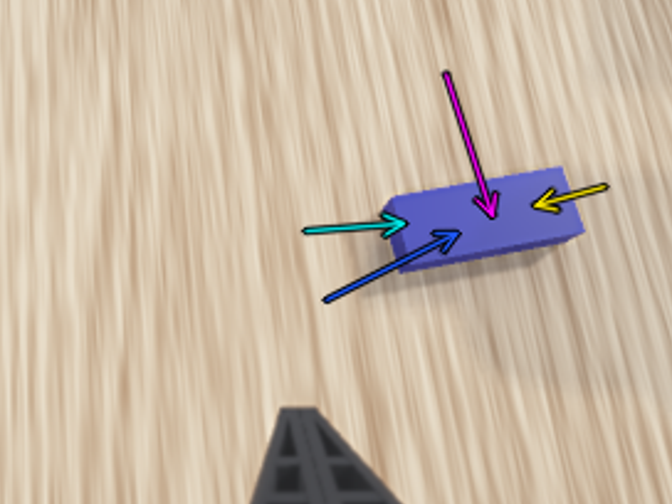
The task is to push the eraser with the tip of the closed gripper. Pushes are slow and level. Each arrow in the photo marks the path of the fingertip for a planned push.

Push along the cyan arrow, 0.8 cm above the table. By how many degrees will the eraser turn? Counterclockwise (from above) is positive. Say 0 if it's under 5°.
0
